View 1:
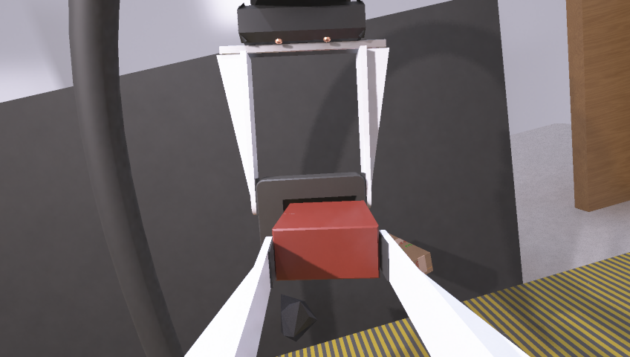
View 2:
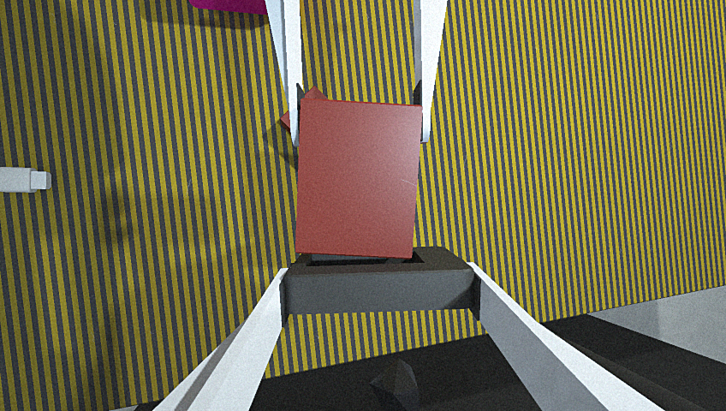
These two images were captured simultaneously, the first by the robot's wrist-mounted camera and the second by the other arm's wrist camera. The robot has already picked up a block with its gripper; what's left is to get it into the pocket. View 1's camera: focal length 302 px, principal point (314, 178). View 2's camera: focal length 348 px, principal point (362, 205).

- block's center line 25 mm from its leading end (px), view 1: (327, 229)
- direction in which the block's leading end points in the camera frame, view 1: [0.05, -0.11, 0.99]

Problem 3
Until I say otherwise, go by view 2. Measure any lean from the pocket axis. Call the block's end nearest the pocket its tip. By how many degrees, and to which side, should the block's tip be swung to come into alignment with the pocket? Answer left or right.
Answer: 5 degrees, right

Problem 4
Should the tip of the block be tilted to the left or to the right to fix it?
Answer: The tip should be tilted to the right.
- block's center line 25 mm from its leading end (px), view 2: (356, 198)

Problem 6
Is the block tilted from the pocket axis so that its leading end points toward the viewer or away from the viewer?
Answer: away

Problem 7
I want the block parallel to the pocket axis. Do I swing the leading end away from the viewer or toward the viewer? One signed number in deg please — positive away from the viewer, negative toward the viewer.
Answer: -3

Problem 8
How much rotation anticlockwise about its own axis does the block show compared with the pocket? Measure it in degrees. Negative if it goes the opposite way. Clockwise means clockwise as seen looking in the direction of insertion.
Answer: 0
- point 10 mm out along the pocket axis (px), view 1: (321, 220)
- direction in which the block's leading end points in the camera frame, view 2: [-0.06, 0.99, 0.11]
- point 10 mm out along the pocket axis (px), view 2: (363, 237)
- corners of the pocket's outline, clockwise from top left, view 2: (311, 253), (414, 250), (424, 262), (303, 266)
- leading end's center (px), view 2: (353, 249)
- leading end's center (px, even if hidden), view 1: (327, 220)
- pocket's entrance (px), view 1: (320, 216)
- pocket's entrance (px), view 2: (363, 257)

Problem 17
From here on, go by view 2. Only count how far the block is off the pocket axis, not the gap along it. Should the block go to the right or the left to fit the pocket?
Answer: It should go to the right.
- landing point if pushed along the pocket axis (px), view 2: (354, 257)
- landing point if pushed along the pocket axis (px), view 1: (327, 218)
